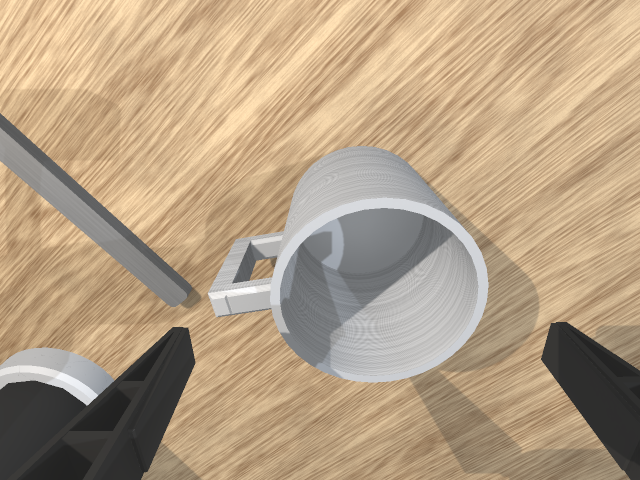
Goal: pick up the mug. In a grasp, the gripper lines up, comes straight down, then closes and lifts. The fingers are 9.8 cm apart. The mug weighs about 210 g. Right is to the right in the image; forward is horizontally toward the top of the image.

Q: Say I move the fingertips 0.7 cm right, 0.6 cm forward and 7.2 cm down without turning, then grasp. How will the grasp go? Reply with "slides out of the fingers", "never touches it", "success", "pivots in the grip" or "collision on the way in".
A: success

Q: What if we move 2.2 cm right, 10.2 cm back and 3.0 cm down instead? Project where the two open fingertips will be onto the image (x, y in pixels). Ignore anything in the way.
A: (291, 476) and (505, 476)

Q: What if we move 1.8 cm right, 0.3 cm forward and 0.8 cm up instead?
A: (251, 355) and (637, 351)

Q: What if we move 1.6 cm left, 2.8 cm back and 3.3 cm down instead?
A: (188, 345) and (441, 342)

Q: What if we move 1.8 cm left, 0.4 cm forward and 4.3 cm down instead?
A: (180, 260) and (439, 255)

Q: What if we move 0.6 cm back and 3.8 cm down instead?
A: (226, 291) and (487, 287)

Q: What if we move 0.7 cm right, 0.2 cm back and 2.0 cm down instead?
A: (233, 309) and (533, 305)

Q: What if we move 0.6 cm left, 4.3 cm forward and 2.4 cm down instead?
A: (177, 174) and (514, 166)

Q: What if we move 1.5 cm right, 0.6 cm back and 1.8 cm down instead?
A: (257, 323) and (556, 319)
